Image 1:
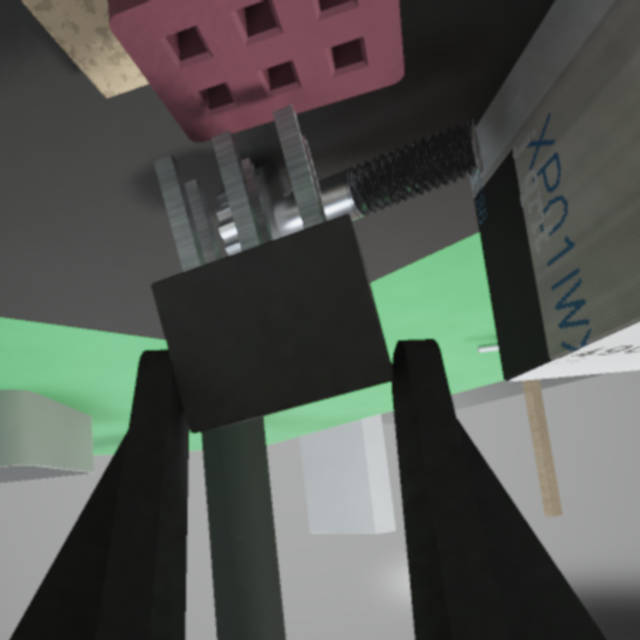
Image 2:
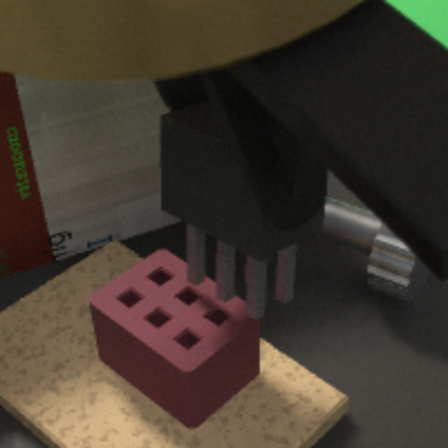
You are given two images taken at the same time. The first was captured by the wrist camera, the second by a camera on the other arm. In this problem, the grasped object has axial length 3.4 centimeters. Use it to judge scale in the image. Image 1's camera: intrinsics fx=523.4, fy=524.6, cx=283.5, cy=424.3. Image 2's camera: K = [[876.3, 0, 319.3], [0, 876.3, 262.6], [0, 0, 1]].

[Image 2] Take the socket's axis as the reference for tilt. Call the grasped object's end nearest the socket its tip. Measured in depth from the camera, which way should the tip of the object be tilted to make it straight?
Away from the camera

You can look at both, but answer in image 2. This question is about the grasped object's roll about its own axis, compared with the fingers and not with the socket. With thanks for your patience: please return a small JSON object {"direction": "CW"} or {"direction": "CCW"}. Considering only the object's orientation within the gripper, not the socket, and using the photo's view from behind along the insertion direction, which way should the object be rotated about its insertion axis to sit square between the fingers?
{"direction": "CW"}

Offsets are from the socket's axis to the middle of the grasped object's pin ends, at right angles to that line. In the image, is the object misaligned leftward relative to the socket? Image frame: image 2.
No

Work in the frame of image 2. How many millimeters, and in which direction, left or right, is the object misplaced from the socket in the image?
12.8 mm, right

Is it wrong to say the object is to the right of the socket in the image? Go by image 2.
No

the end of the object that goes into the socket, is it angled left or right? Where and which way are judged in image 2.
left

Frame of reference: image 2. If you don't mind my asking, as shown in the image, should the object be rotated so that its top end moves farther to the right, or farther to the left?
Its top end should move 3.3° farther to the left.

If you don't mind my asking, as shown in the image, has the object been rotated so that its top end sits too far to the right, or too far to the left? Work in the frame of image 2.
Its top end sits 3.3° too far to the right.
